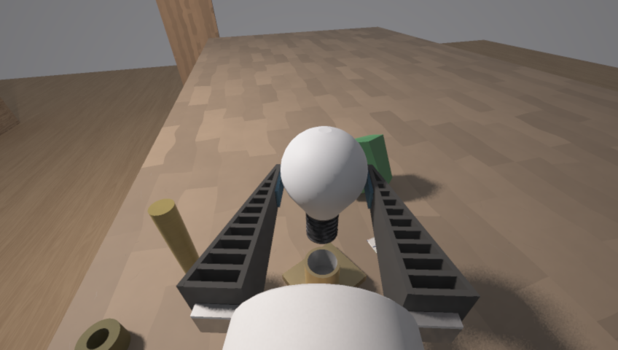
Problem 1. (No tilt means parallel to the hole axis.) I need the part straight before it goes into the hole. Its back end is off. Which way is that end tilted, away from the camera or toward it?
Away from the camera.

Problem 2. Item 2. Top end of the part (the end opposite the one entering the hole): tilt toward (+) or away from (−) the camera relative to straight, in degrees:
-4°

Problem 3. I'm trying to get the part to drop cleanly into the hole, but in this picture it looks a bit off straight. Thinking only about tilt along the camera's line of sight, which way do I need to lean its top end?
Toward the camera
